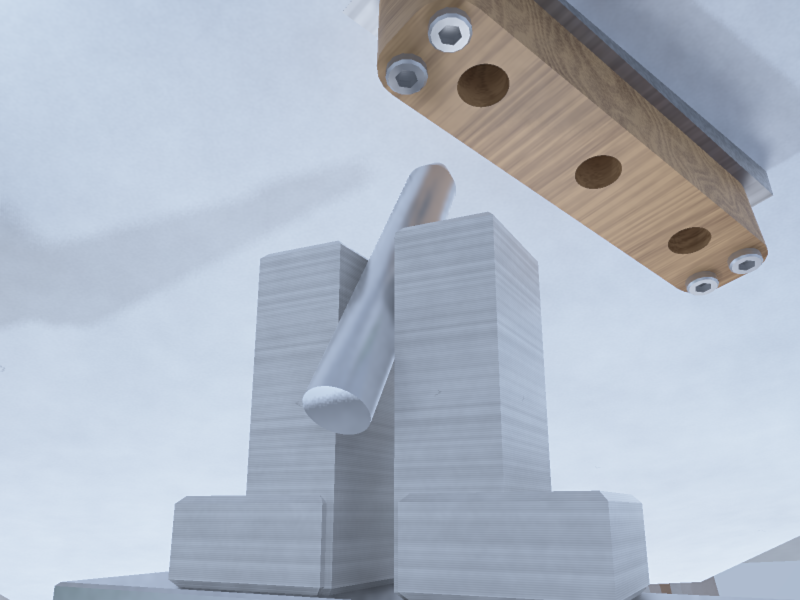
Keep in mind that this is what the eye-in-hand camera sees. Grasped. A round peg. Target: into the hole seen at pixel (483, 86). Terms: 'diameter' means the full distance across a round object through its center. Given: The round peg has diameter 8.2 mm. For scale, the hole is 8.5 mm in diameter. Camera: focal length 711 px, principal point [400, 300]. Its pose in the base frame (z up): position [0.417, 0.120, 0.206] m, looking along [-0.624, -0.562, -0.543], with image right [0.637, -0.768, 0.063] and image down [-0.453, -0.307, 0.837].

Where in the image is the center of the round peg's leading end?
[438, 171]

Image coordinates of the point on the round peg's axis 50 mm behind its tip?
[343, 393]

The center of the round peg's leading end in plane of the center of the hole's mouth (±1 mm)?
No

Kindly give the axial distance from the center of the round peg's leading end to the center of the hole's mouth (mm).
9.4 mm

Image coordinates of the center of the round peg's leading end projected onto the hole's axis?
[487, 124]

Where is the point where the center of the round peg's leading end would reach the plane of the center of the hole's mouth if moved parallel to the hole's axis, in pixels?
[436, 134]

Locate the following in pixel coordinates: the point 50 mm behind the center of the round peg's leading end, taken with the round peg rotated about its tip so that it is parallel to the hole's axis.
[448, 452]

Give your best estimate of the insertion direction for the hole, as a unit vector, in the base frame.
[0.00, -0.09, -1.00]

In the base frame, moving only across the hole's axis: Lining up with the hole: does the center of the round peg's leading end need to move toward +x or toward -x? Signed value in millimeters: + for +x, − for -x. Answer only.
12.3

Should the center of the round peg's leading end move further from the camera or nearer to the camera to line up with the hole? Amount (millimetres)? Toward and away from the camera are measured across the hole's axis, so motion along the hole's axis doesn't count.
Nearer, 9.1 mm

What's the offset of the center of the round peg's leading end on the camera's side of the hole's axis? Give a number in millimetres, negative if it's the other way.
-9.1

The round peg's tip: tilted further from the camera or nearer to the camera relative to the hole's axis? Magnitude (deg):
Further, 14 degrees

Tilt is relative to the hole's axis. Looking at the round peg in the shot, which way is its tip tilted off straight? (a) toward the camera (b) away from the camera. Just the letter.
b

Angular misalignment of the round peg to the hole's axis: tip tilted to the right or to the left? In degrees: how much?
Right, 13 degrees

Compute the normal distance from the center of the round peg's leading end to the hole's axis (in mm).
12.4 mm
